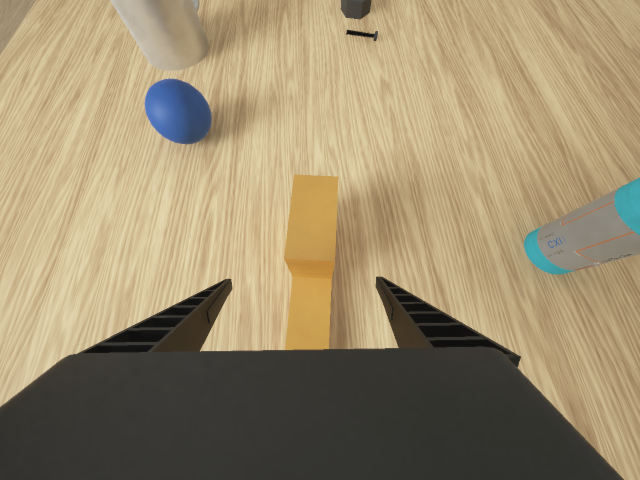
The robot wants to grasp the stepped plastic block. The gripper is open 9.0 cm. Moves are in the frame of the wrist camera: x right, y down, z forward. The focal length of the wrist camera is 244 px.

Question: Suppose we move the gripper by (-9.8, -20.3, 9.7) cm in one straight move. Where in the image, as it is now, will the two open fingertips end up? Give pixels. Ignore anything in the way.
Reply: (170, 68) and (258, 67)

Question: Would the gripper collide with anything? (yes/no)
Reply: yes
